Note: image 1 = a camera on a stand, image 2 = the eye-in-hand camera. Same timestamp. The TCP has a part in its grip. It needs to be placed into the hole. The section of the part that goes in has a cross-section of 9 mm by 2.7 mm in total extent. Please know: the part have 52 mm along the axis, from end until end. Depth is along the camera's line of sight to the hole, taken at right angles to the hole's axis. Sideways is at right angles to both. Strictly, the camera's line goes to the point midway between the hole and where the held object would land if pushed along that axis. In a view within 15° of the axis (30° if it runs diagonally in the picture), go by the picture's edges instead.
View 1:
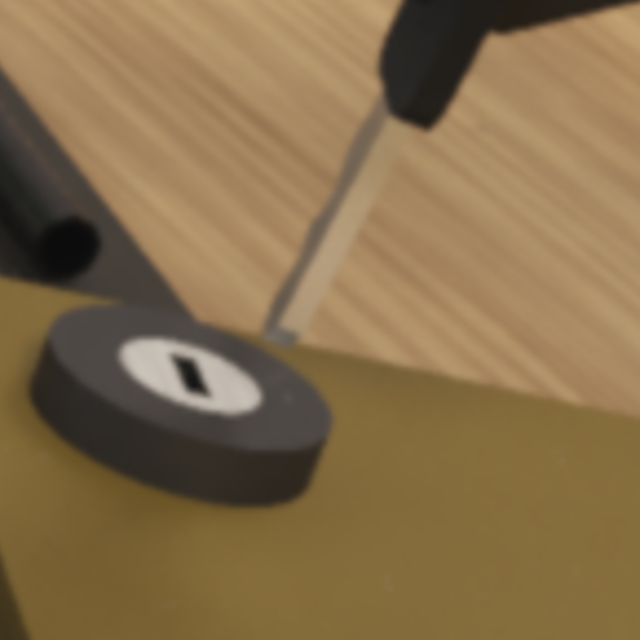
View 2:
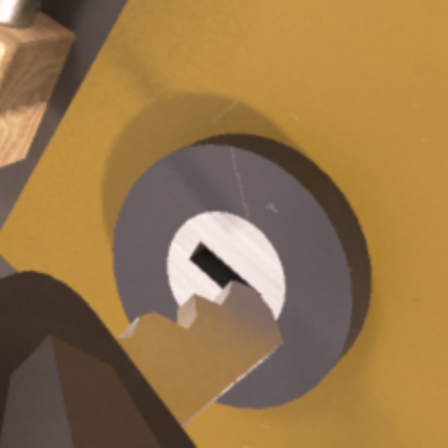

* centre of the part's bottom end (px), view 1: (274, 338)
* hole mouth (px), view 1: (190, 375)
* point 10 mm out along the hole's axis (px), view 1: (221, 291)
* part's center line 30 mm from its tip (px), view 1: (407, 85)
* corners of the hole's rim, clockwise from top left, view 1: (167, 352), (194, 358), (213, 399), (185, 393)
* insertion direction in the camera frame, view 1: [-0.25, 0.89, 0.39]
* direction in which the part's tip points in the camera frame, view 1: [-0.37, 0.86, 0.36]
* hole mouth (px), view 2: (224, 276)
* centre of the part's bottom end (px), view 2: (254, 307)
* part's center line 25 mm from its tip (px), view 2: (148, 378)
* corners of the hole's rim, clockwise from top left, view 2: (200, 240), (262, 294), (249, 313), (188, 259)
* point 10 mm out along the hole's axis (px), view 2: (183, 305)
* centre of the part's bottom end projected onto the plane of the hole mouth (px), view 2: (286, 280)
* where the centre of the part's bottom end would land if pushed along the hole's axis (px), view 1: (246, 412)
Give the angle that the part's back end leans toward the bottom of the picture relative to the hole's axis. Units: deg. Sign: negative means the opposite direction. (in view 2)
-2.6
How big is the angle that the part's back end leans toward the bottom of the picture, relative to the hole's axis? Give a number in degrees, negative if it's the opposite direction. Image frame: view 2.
-2.6
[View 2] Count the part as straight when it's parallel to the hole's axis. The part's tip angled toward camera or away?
away
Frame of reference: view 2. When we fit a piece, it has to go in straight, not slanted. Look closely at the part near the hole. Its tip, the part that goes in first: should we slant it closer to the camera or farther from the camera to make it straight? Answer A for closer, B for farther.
A
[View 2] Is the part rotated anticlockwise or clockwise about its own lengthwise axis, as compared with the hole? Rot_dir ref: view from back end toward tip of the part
clockwise
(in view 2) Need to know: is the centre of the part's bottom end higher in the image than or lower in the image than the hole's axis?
lower
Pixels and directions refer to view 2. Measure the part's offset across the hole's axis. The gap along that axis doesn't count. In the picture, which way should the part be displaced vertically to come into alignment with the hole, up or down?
Up
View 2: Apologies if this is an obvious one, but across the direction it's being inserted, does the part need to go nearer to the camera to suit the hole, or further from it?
further
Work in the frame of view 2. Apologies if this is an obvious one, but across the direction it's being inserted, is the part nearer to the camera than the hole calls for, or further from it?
nearer
